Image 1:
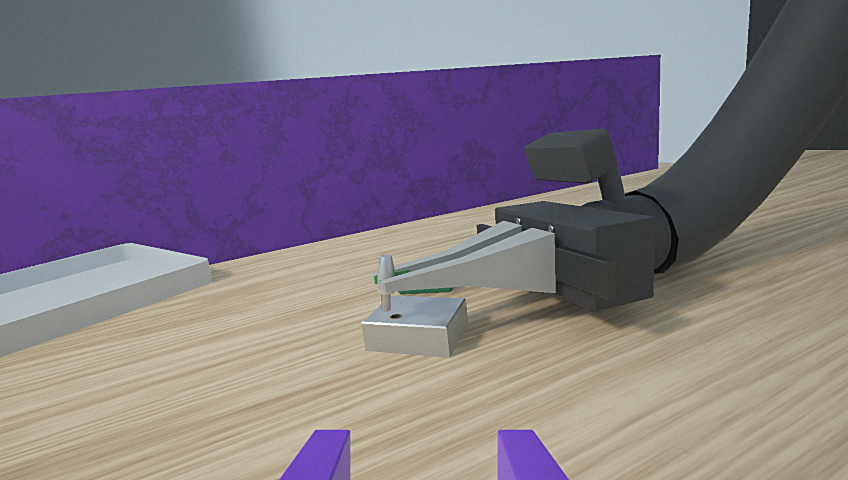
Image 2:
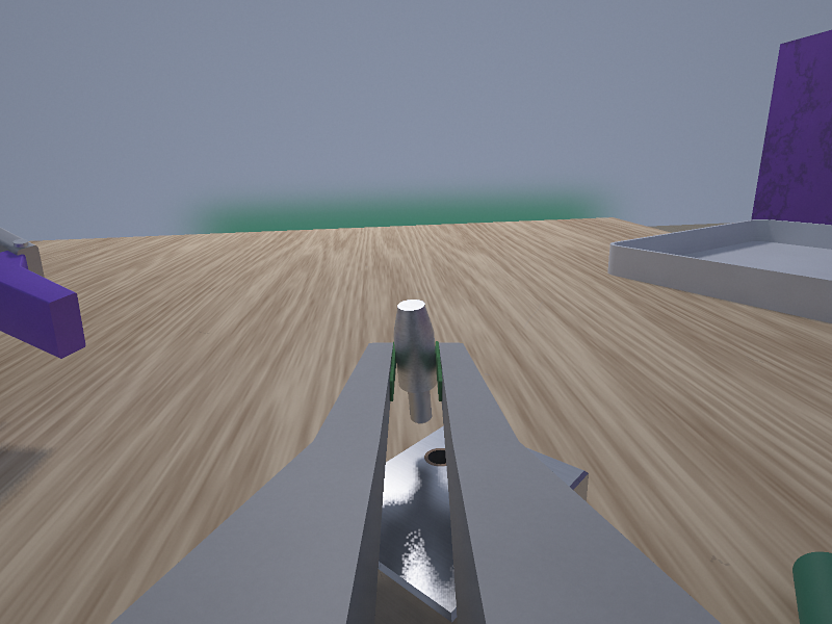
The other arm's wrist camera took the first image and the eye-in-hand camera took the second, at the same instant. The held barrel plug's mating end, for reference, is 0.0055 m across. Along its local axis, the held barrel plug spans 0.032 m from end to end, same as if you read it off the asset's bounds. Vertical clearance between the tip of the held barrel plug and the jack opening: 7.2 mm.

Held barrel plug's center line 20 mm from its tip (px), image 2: [415, 349]
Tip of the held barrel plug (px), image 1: [386, 310]
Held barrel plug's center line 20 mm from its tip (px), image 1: [386, 276]
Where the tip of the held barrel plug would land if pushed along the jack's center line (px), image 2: [422, 444]
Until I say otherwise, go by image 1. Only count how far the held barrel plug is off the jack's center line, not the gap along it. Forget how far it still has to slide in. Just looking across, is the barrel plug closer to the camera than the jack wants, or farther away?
closer
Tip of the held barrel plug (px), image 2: [421, 419]
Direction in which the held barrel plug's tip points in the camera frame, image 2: [0.08, 0.91, 0.41]
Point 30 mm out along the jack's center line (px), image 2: [438, 342]
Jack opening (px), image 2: [440, 457]
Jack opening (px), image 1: [395, 316]
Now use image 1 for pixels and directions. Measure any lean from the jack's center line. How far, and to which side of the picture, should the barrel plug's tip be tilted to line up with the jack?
7° to the right
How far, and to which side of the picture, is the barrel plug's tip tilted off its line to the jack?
7° to the left
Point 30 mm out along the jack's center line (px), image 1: [388, 267]
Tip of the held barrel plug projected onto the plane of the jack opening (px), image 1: [387, 321]
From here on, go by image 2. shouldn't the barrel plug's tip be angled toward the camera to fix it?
yes
